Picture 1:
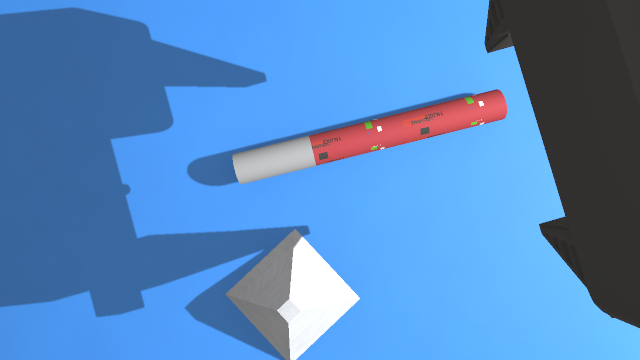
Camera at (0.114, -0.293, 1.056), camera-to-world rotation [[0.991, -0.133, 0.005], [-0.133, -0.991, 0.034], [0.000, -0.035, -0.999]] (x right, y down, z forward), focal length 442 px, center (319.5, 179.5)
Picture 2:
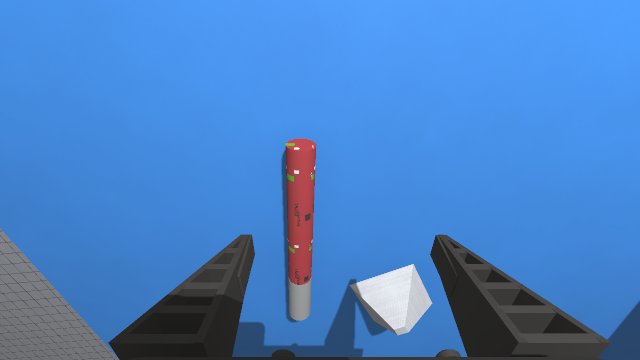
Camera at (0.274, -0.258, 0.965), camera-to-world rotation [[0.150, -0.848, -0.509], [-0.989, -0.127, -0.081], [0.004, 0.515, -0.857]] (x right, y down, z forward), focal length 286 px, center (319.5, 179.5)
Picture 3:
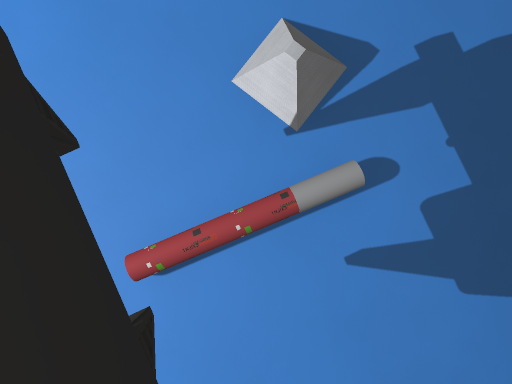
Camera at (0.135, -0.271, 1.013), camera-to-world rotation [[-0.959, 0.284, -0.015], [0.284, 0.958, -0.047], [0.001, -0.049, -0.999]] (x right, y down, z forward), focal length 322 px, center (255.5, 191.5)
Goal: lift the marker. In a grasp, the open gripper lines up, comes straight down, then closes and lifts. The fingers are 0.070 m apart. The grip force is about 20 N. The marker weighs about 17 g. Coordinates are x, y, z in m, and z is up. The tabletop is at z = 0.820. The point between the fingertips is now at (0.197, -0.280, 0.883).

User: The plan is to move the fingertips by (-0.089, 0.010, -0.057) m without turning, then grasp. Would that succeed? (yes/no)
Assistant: yes

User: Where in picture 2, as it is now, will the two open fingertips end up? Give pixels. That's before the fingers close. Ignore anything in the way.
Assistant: (251, 278) and (349, 278)
